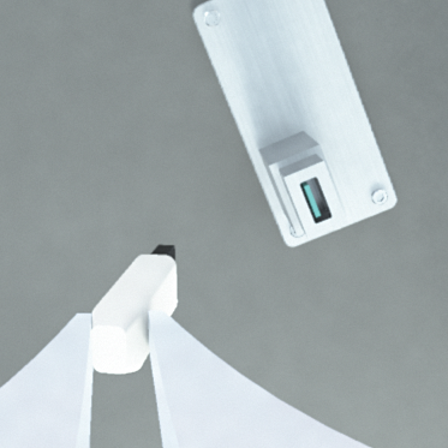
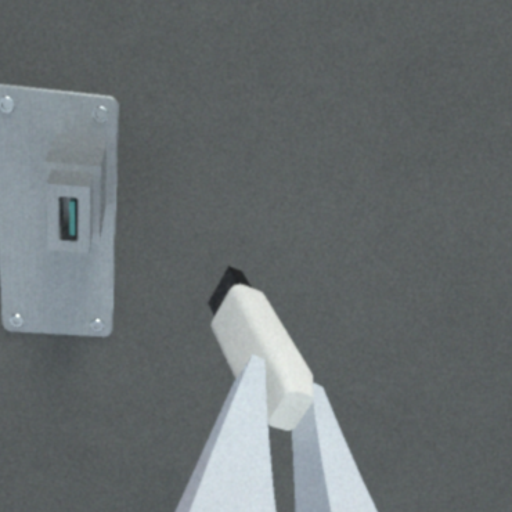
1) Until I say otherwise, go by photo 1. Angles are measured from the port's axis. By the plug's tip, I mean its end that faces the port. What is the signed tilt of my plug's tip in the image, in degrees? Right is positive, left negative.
12°
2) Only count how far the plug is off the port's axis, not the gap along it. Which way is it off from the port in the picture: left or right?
Left
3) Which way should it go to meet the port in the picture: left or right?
Right
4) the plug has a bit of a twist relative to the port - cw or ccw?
cw
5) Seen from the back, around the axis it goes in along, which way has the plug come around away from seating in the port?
Clockwise
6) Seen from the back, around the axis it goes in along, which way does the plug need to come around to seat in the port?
Counterclockwise
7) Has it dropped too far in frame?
Yes
